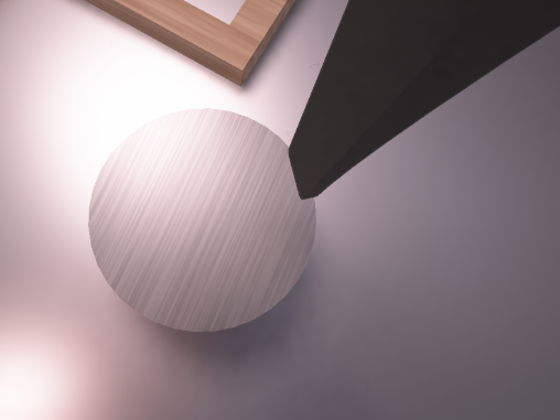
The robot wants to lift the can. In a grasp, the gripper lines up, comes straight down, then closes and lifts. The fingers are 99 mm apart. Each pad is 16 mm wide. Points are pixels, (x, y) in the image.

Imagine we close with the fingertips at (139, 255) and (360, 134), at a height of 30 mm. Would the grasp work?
No
